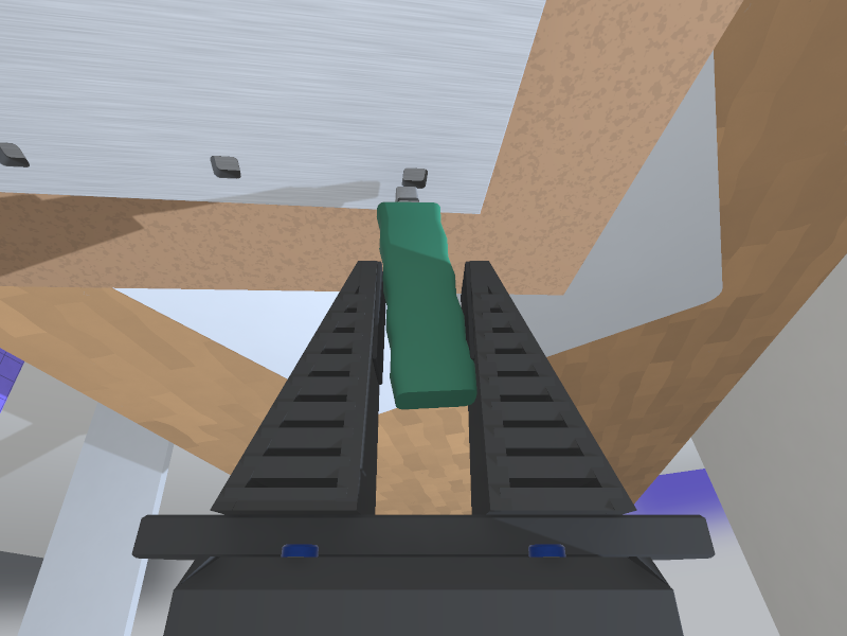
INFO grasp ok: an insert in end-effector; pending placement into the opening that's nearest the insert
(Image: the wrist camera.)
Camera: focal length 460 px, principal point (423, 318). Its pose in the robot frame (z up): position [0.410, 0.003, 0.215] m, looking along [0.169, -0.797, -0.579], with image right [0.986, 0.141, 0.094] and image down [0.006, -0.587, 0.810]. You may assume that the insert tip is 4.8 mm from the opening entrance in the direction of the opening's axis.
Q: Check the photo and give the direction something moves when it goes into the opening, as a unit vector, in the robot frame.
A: [0.00, 0.00, -1.00]
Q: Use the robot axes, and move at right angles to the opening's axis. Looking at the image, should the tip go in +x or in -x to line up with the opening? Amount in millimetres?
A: +x, 2.5 mm
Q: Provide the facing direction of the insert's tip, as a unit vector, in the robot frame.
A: [-0.01, -0.05, -1.00]
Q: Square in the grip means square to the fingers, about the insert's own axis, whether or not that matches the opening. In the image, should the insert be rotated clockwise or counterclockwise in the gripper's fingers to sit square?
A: counterclockwise
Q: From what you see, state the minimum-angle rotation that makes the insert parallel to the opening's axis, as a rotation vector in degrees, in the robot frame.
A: [3, -1, 0]
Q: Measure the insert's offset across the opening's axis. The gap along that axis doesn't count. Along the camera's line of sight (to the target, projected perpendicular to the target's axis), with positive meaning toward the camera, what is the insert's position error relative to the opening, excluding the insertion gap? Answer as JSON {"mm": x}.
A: {"mm": -1.1}
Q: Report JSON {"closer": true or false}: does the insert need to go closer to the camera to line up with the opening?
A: {"closer": true}
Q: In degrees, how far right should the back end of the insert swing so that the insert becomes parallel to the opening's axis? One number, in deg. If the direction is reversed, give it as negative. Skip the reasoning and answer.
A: -1
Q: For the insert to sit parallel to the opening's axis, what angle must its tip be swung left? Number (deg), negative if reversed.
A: -1
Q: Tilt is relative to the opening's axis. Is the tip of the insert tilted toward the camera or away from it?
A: away
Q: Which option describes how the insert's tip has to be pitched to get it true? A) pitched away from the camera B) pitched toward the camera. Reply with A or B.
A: B
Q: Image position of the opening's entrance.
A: (414, 178)
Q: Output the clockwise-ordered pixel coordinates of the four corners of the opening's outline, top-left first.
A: (404, 167), (428, 169), (424, 188), (401, 187)
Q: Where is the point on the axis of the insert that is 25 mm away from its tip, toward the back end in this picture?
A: (415, 261)
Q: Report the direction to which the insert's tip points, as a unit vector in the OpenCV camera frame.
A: [-0.12, -0.78, 0.62]
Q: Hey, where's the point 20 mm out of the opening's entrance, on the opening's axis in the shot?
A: (421, 231)
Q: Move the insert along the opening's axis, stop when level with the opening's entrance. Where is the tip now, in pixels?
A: (404, 183)
